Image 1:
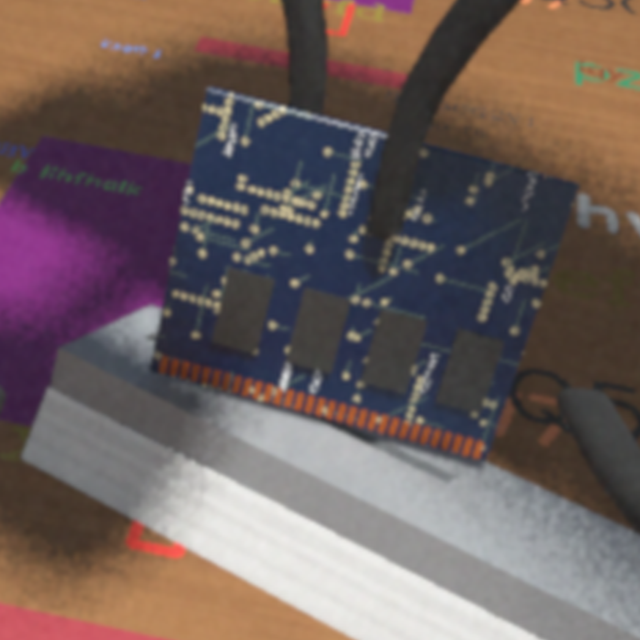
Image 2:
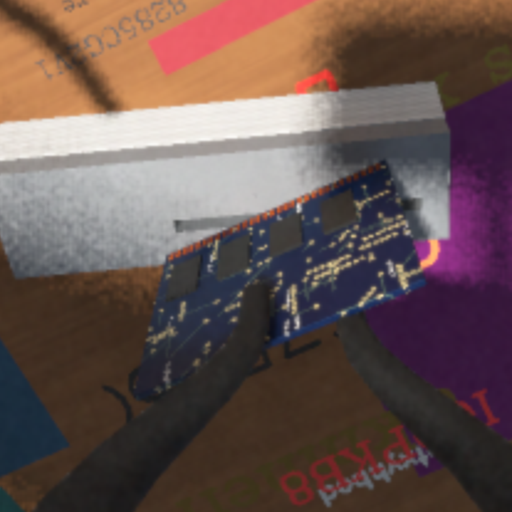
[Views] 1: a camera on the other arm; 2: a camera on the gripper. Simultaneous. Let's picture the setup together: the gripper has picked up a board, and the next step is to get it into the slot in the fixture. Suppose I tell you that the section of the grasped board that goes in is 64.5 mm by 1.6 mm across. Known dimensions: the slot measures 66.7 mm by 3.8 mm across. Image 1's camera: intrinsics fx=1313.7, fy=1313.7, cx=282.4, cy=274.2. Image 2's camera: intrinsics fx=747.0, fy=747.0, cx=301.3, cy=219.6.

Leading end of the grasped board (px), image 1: (316, 414)
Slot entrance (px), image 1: (293, 403)
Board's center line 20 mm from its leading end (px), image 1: (342, 321)
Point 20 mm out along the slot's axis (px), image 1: (320, 310)
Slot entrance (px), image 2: (297, 215)
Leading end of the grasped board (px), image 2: (274, 210)
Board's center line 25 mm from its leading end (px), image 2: (274, 260)
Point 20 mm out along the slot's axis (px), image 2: (300, 257)
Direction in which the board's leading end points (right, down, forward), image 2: [-0.03, -0.48, 0.88]
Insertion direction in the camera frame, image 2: [-0.04, -0.53, 0.85]
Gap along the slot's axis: 1.7 mm
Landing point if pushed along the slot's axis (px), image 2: (274, 207)
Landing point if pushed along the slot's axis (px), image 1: (314, 422)
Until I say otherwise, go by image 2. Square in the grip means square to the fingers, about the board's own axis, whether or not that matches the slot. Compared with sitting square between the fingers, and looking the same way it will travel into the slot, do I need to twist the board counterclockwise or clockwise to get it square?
clockwise
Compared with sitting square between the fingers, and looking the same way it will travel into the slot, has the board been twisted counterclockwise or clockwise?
counterclockwise
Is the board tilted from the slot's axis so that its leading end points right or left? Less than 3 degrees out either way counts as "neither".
neither
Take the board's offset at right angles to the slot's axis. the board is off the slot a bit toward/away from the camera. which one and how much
toward, 2.7 mm
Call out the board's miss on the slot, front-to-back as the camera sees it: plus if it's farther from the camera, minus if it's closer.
-2.7 mm
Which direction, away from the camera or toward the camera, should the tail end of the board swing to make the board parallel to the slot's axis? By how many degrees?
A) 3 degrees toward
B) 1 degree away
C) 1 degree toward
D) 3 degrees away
D
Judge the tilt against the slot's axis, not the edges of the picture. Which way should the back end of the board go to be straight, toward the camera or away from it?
Away from the camera, by 3°.
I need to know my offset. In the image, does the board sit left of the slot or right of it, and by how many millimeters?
Left of it, 6.3 mm
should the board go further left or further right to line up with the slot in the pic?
further right
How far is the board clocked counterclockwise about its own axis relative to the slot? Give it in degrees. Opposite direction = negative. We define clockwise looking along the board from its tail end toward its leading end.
20
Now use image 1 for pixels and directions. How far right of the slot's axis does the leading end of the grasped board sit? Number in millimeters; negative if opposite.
4.7
